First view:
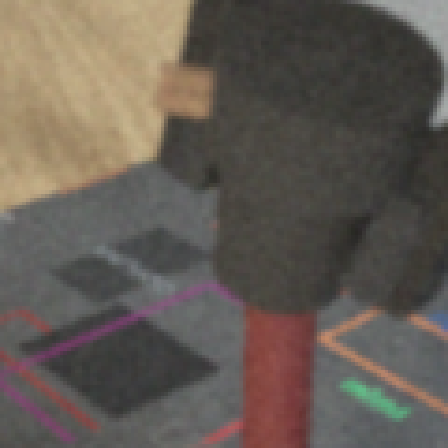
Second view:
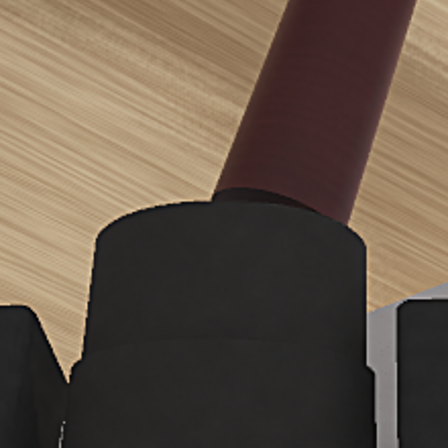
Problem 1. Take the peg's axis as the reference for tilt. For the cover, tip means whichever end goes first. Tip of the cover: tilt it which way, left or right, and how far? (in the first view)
9° to the right
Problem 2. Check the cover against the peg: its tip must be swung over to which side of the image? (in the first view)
Right
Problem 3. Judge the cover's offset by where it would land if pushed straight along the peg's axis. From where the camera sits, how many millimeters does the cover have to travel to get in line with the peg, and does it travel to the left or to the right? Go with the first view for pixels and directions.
0.8 mm, to the right
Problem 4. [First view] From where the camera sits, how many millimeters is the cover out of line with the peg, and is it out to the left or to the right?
0.8 mm, to the left
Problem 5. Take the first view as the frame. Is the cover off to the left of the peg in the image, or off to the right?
It's off to the left.
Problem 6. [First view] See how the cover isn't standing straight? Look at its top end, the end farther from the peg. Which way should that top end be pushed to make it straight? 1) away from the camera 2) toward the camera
1
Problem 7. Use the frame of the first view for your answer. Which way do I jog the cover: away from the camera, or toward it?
toward
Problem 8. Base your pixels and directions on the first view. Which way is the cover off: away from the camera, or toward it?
away
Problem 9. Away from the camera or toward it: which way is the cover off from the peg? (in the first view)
away
